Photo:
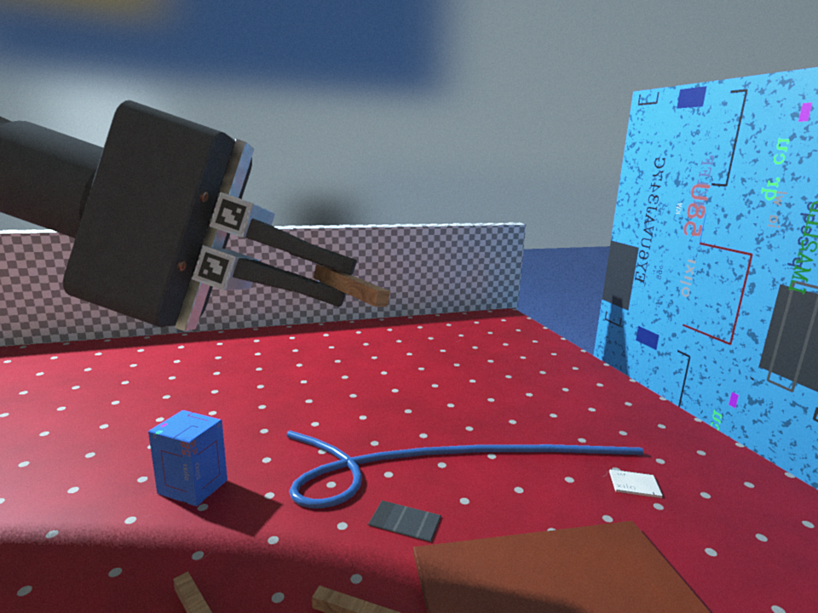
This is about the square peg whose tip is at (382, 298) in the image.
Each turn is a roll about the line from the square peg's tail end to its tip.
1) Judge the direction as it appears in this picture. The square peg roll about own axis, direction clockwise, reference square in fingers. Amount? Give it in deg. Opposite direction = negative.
-10.1
